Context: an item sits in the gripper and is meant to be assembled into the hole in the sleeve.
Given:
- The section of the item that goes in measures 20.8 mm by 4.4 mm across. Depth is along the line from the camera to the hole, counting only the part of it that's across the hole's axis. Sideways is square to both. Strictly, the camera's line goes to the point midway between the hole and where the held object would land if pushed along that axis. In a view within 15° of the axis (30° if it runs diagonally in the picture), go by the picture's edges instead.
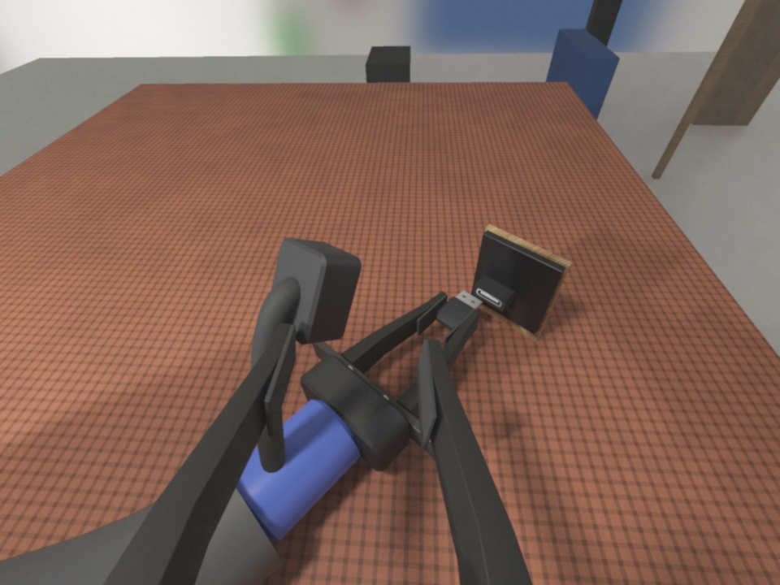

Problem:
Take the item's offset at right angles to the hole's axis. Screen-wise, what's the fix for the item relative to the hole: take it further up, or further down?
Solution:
Take it further down on the screen.

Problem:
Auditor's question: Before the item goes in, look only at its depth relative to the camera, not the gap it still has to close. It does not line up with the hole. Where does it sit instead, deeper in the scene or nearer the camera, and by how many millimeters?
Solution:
Deeper in the scene, 11.9 mm

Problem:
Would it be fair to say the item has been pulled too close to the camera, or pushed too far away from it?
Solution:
pushed

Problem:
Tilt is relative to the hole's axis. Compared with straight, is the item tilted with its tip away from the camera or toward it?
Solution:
It's tilted with its tip toward the camera.

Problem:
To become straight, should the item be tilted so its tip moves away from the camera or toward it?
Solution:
It should be tilted so its tip moves away from the camera.
